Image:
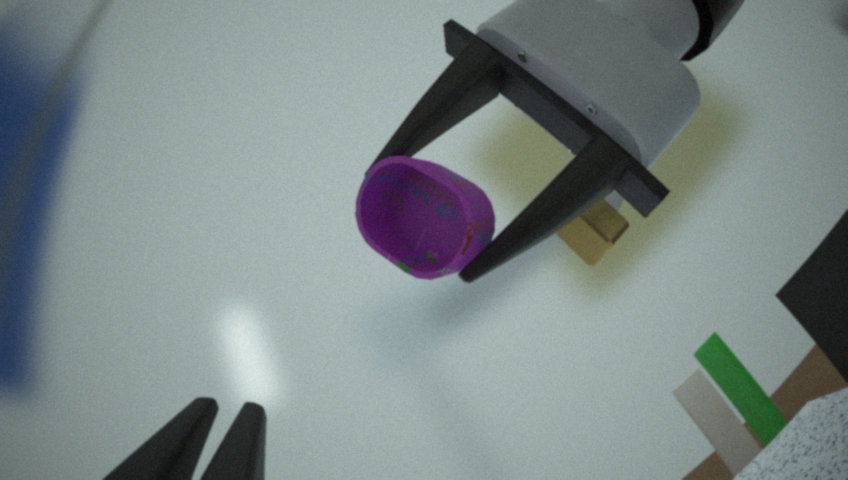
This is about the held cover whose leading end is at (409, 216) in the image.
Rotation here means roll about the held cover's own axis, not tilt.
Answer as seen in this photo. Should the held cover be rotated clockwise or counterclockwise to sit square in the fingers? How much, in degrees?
13 degrees clockwise
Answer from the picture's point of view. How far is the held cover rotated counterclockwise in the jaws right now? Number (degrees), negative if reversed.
13
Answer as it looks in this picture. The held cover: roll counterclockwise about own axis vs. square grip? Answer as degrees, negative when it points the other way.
13
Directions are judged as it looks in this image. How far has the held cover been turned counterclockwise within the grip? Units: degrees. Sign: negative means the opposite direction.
13
